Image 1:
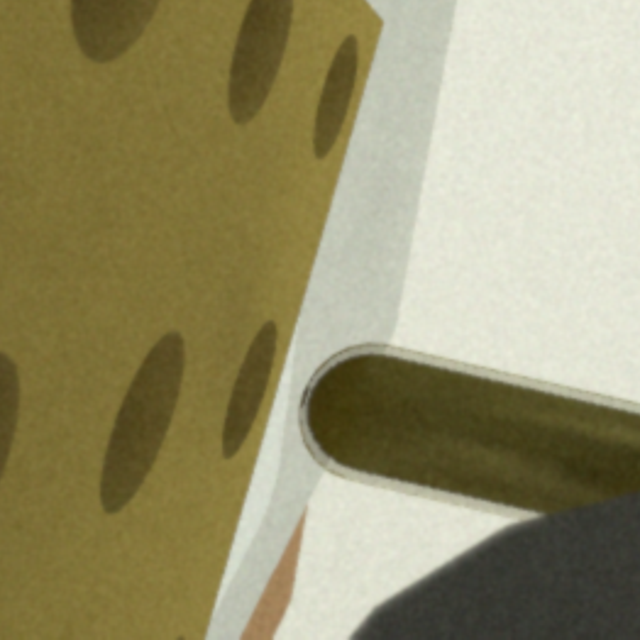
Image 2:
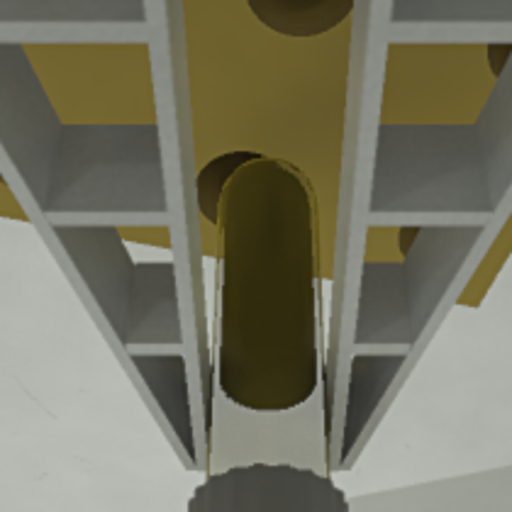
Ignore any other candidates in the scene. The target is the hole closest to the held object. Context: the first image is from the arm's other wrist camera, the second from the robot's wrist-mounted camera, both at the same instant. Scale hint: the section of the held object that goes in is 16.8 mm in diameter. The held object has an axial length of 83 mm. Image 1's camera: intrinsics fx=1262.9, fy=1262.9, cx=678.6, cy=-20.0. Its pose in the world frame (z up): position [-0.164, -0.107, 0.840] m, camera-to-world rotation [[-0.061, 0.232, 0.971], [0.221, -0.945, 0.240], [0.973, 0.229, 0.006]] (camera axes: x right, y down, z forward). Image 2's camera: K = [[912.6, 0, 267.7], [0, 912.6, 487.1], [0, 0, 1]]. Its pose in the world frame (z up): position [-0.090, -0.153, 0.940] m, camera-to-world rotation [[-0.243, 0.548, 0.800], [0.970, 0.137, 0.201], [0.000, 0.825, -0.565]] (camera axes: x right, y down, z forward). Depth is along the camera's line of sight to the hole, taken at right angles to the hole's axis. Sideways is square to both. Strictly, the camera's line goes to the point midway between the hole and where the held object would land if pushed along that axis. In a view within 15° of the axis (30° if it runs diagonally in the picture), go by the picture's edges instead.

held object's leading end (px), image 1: (304,396)
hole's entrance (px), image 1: (250,388)
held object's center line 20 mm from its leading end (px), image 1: (457,431)
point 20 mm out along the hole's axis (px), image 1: (394,421)
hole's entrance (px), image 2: (243,193)
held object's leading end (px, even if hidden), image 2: (268,179)
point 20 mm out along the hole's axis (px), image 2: (241,266)
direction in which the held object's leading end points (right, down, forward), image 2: [0.00, -0.82, 0.57]
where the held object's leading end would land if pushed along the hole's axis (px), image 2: (268,145)
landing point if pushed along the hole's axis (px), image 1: (231,379)

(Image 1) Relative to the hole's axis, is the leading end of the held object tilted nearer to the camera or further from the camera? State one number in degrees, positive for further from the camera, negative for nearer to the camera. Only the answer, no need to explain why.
0.0

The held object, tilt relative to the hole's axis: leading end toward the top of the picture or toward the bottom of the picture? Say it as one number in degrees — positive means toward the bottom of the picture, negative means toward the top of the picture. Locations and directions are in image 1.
0.0

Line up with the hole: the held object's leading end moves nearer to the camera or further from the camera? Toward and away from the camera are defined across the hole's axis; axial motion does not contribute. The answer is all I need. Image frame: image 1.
further

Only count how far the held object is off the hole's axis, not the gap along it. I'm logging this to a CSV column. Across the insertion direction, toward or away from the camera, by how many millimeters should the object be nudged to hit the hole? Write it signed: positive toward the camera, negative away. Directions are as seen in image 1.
-11.4

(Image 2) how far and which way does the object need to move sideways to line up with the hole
4.5 mm left

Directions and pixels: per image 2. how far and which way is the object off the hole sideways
4.5 mm right
